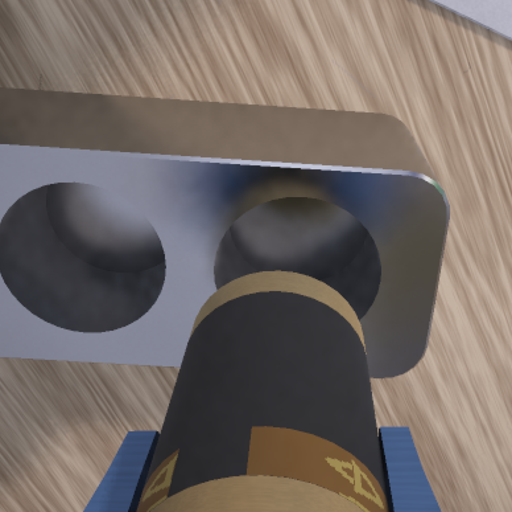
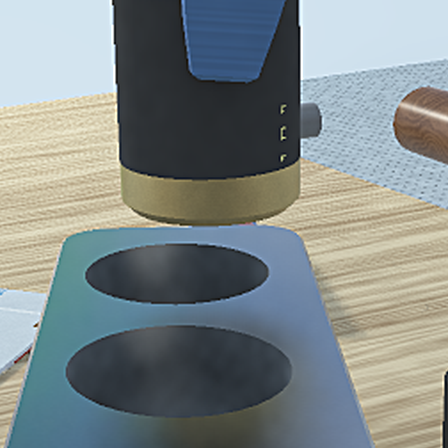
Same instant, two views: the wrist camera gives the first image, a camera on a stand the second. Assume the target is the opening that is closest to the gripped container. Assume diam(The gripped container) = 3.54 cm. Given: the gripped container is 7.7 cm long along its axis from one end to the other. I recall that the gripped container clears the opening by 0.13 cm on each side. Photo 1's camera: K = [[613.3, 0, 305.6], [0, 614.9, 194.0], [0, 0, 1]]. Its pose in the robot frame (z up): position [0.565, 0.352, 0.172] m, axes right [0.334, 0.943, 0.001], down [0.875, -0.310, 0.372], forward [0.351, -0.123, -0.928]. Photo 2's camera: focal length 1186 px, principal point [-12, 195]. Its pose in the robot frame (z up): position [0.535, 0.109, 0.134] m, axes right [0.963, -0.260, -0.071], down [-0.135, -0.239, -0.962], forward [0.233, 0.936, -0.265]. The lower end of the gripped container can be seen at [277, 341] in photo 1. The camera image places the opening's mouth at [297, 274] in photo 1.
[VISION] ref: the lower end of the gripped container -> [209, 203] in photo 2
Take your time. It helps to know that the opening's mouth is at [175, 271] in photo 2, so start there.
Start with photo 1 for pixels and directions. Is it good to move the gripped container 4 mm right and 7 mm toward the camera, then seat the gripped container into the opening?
Yes. It's already straight, so go ahead.
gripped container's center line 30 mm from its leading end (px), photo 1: [269, 451]
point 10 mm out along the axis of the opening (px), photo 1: [297, 297]
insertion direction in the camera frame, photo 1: [0.00, -0.37, 0.93]
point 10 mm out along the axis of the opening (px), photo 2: [174, 226]
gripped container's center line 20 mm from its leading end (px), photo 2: [207, 106]
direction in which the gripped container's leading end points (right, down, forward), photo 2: [0.07, 0.96, 0.27]
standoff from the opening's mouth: 16 mm
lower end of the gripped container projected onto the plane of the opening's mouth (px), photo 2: [211, 276]
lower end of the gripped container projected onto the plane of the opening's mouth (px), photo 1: [280, 300]
